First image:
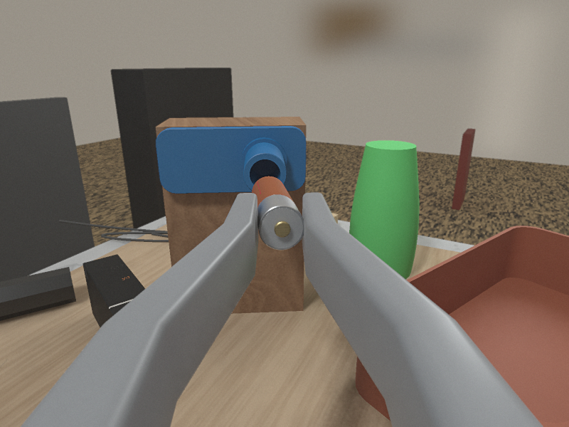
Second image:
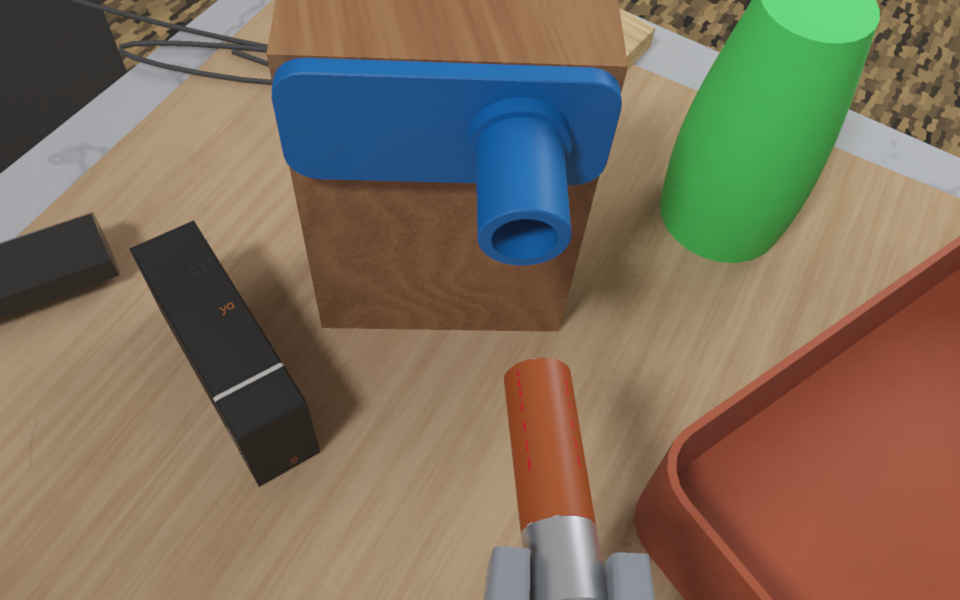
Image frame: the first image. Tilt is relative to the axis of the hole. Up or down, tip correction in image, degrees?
Up 5°
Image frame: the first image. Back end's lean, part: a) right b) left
a
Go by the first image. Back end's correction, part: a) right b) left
b
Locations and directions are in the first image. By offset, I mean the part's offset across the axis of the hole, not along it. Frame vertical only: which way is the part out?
Toward the top
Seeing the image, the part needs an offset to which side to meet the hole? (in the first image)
The left
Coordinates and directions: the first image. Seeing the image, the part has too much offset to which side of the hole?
The right
